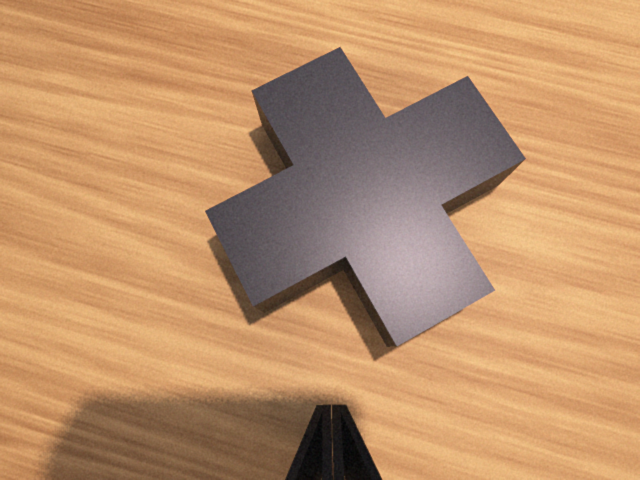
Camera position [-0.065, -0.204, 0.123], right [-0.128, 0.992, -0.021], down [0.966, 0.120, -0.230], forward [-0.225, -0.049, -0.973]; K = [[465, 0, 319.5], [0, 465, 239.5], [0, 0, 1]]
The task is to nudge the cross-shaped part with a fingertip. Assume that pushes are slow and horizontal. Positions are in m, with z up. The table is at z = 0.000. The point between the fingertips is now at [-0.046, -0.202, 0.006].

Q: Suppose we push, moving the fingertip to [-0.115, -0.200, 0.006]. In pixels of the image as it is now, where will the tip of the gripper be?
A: [369, 160]

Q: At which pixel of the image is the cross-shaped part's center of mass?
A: [363, 197]

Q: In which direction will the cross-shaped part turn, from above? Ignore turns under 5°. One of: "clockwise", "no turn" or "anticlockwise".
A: no turn
